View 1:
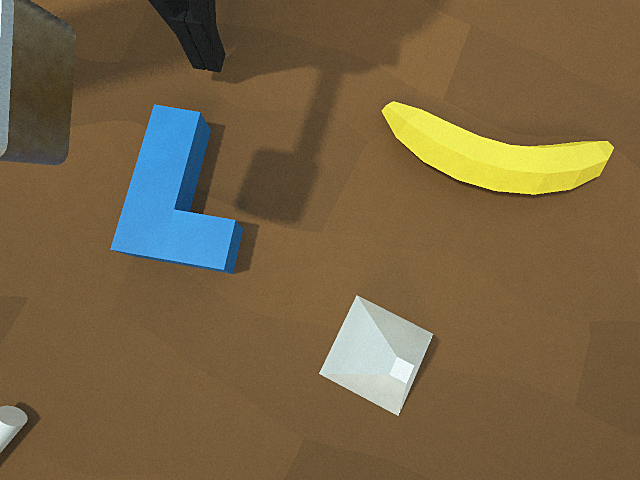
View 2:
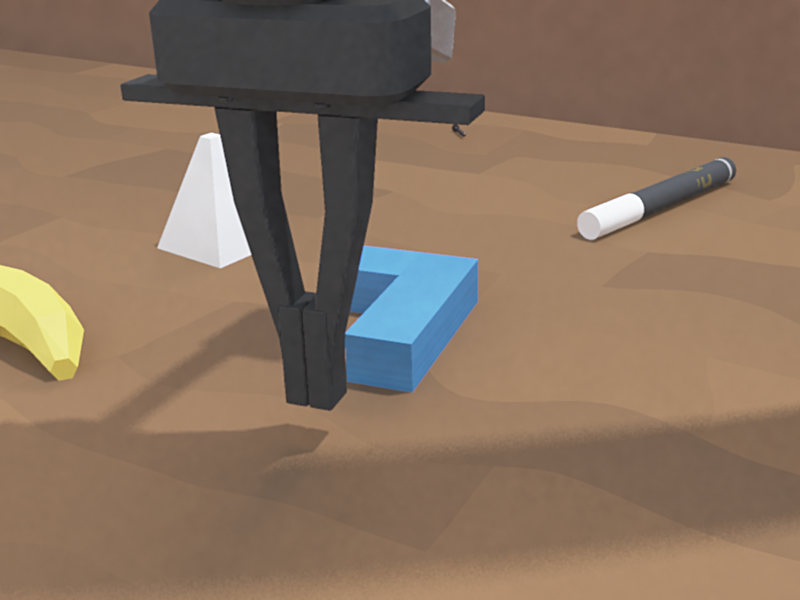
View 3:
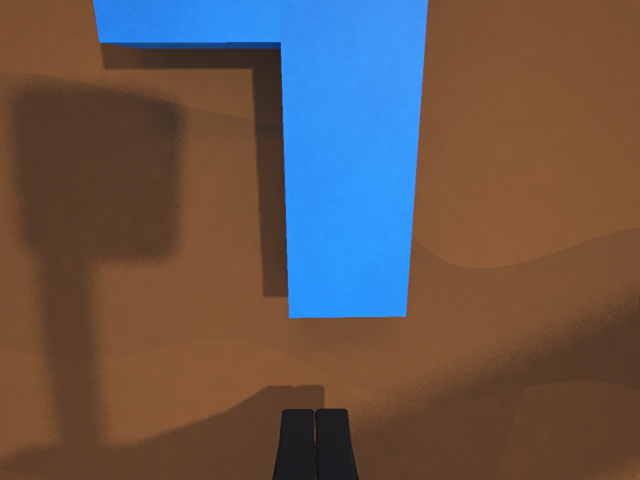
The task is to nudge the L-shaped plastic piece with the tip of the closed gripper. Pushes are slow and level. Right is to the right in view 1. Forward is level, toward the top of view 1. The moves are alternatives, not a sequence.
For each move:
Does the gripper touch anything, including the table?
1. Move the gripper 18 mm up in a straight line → No
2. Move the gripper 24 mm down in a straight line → Yes
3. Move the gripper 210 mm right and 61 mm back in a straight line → Yes
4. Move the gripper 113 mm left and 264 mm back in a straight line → Yes
